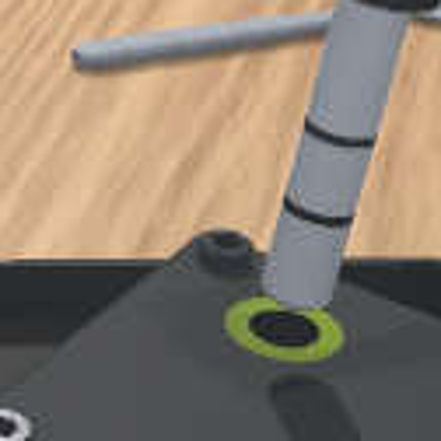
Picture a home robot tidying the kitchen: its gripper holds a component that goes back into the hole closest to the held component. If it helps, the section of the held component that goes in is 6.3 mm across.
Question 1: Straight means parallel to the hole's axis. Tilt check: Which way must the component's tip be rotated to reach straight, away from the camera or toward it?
The tip must be rotated 5° away from the camera.
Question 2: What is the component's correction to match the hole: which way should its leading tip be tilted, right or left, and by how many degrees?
Right, 5 degrees
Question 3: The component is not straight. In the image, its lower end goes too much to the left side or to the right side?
left
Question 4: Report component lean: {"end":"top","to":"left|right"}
{"end":"top","to":"right"}
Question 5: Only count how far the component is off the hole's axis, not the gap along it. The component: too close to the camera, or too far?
Too close
